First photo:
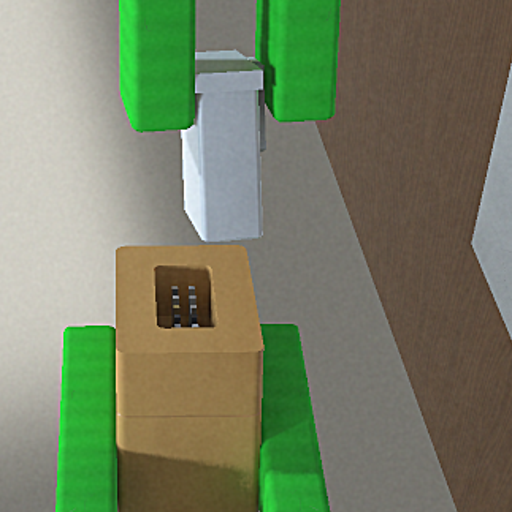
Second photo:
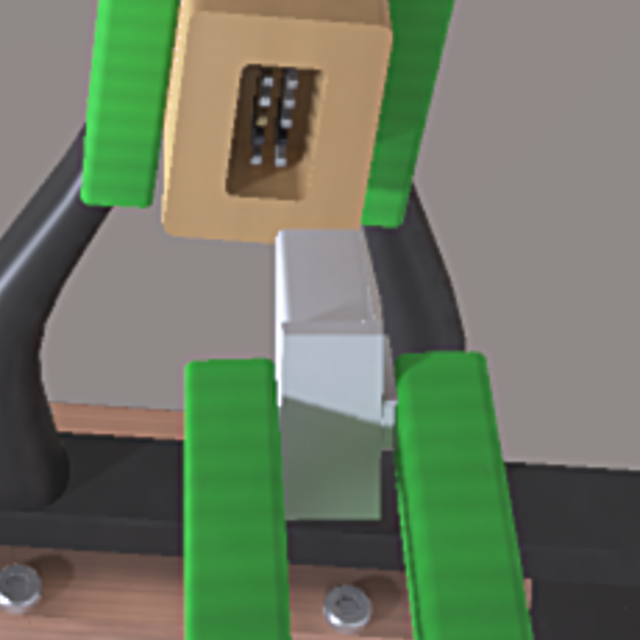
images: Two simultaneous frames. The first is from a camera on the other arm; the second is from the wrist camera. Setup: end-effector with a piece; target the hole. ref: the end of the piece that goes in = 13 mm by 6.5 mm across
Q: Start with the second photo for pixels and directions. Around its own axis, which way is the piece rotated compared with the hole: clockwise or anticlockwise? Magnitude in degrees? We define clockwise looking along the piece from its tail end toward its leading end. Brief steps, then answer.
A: Across its leading end, its midline runs from [276, 304] to [360, 304]
Matched to the hole, that would run from [276, 300] to [360, 308]
So it's rolled about 6° anticlockwise
So: 6 degrees anticlockwise
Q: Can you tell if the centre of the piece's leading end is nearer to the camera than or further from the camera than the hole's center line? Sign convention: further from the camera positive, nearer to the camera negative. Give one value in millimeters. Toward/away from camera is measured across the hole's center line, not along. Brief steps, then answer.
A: The second photo: leading end at [318, 304], hole at [275, 133]
The first photo: leading end at [222, 224], hole at [185, 295]
Let g be the gap along the axis, d the offset away from the second photo's camera, and s the offset to the right in the second photo
s ≈ 2.5 mm
In the second photo it looks 13.2 mm out along the axis: 0.61 g + 0.79 d - 0.01 s = 13.2
In the first photo it looks 7.7 mm out along the axis: 0.84 g - 0.52 d + 0.12 s = 7.7
Solving: g = 13.0 mm, d = 6.7 mm
So: 6.7
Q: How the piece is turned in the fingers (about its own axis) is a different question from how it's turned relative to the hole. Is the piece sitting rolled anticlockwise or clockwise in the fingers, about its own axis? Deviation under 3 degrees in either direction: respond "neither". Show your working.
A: Across its leading end, its midline runs from [276, 304] to [360, 304]
Square in the fingers, that would run from [276, 305] to [360, 303]
So it's rolled about 2° clockwise
So: neither
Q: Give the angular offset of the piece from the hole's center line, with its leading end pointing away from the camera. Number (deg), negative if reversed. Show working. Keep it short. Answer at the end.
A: If it were straight, the piece would be seen about 42° from end-on
It's seen about 28° from end-on
Its tail end leans 42 - 28 = 14° nearer to the camera, so its leading end points further from the camera
So: 14
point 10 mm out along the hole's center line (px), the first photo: [185, 219]
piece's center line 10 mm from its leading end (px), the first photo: [219, 134]
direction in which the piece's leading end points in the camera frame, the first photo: [0.04, 0.99, 0.12]
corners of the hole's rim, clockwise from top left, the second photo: [242, 63], [328, 69], [307, 201], [223, 195]
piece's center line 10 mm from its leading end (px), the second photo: [325, 370]
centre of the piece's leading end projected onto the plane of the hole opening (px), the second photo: [310, 197]
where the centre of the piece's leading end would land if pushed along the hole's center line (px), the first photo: [220, 325]
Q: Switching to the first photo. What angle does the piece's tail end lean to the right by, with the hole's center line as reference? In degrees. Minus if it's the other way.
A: -3
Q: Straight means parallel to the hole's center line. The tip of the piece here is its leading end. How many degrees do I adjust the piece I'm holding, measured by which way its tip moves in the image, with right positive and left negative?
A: -3°
